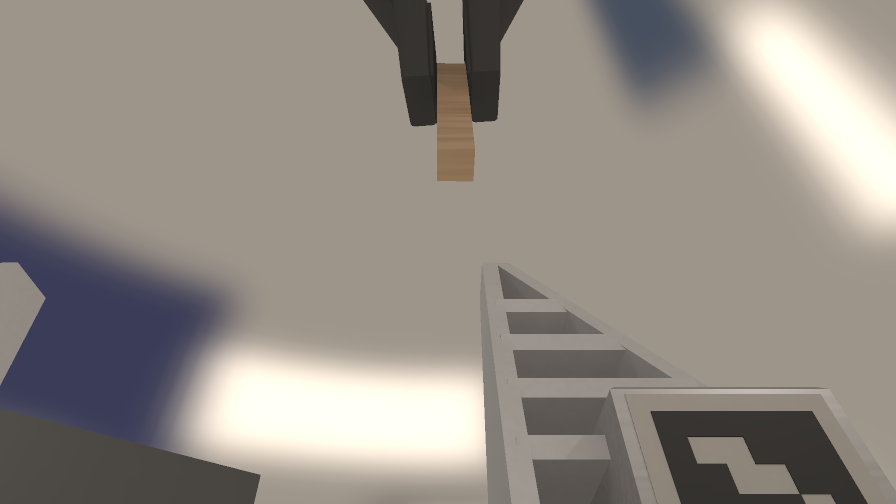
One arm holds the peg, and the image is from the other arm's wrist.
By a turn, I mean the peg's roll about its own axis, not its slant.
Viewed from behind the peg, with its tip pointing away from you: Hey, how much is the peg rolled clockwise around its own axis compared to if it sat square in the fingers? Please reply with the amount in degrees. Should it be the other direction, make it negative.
-4

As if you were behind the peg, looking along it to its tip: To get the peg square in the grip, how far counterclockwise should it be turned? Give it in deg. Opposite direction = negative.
-4
